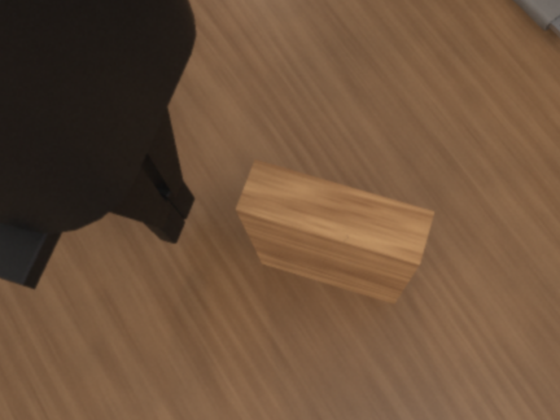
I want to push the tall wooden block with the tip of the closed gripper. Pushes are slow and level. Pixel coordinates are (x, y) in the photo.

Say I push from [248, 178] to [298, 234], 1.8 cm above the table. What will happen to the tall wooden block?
It slides, and turns counterclockwise by about 10° (seen from above).
